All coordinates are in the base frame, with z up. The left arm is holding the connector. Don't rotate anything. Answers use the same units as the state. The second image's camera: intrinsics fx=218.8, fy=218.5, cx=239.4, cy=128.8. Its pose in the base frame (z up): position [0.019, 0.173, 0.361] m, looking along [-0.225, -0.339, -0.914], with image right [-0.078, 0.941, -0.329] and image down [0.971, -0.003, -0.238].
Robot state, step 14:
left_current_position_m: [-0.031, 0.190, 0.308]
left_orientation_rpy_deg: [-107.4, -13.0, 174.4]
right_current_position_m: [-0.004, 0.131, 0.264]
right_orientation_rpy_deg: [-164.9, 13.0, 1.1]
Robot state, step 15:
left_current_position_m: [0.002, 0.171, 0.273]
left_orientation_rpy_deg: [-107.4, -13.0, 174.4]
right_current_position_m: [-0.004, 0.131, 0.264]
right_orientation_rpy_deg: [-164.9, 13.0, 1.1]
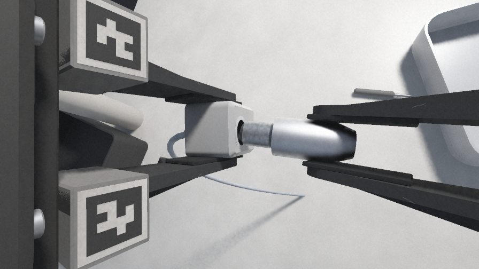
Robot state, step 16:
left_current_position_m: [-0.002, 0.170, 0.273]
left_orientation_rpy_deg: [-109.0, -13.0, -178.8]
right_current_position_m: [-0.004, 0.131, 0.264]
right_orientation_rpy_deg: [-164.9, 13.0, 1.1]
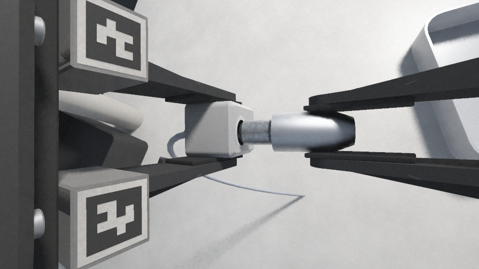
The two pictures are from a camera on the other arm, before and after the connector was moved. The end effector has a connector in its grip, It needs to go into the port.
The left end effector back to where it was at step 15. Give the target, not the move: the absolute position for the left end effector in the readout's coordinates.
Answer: [0.002, 0.171, 0.273]
